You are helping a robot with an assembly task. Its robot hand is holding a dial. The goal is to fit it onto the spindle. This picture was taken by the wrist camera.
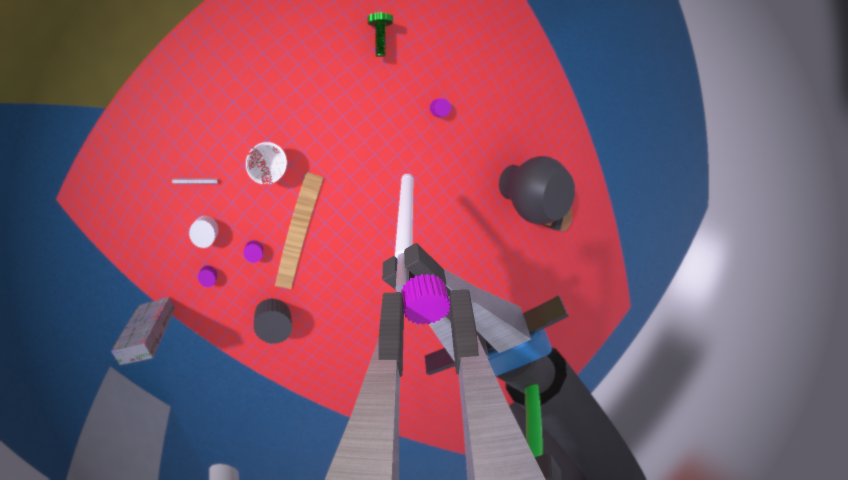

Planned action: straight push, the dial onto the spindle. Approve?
No. Tilt the dial's back end 8° left, pivoting on its leading end. Shift the dial 10.9 mm left and 0.7 mm farther from the camera. Then guide it straight on.
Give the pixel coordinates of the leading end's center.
[423, 290]
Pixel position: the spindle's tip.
[402, 288]
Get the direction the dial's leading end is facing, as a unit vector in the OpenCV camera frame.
[-0.16, -0.60, 0.79]
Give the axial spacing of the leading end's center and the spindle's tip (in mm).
1.7
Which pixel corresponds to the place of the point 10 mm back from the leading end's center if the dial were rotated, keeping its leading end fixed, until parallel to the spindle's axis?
[423, 304]
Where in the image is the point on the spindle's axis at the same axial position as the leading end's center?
[402, 290]
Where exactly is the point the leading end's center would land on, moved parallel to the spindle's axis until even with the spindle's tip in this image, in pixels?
[423, 287]
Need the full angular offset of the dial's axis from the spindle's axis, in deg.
8
